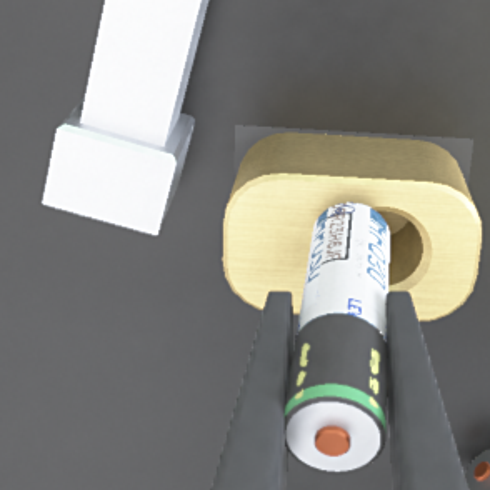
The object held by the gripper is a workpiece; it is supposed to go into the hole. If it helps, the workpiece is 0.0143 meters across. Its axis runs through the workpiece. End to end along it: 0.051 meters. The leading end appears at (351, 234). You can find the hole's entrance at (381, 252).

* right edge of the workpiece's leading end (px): (389, 233)
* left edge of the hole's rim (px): (340, 255)
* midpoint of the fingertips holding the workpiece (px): (339, 317)
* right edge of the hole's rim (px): (423, 250)
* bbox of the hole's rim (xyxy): [340, 214, 424, 290]
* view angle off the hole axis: 26 deg
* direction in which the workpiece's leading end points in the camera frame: [0.09, -0.47, 0.88]
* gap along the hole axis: 3.5 mm
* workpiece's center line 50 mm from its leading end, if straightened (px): (356, 392)
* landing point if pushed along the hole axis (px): (350, 226)

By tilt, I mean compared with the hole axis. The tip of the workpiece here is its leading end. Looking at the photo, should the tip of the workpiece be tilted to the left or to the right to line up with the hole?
To the left.

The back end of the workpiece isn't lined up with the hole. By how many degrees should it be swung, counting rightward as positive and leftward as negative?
+4°

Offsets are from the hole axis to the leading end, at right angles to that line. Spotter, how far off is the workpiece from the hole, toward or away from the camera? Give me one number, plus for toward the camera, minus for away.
+5.9 mm

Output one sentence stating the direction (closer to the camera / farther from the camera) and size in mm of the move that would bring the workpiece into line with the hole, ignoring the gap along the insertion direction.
Move it 5.9 mm farther from the camera.

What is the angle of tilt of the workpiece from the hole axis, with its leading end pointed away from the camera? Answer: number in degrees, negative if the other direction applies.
-9

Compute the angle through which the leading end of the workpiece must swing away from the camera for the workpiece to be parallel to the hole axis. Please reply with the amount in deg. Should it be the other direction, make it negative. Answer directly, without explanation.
+9
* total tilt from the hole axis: 10 deg
